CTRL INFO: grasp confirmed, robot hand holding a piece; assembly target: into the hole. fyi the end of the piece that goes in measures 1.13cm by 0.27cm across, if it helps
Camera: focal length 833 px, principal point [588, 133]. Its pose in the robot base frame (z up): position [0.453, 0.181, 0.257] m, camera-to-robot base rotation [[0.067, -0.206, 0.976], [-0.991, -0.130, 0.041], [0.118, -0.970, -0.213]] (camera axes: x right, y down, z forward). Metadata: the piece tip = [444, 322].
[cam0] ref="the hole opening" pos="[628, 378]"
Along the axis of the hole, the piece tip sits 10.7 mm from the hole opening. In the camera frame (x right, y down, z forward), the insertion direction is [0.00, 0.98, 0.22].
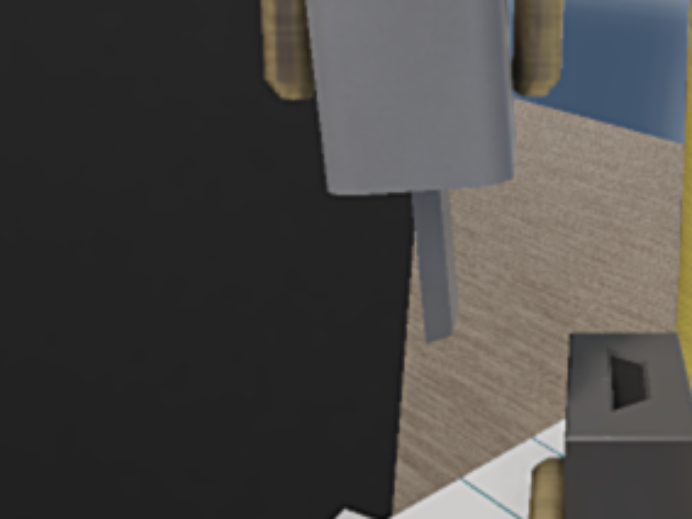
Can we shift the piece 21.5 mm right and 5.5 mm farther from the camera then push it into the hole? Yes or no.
No. Tilt the piece's rear end 3 degrees right, pivoting on its leading end. Turn it 4 degrees clockwise, as seen from its rear end. Then make that move, and push it straight in.
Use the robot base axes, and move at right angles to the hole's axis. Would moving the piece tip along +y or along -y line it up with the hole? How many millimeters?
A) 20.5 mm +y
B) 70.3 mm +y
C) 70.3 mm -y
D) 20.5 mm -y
D
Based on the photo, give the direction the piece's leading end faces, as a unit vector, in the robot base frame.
[-0.01, -0.17, -0.99]
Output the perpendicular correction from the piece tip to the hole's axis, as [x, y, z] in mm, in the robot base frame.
[8.2, -20.5, 2.5]
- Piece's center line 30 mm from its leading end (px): [420, 56]
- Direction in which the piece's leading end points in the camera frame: [0.05, 0.98, 0.20]
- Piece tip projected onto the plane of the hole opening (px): [447, 408]
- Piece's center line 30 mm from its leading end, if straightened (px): [433, 56]
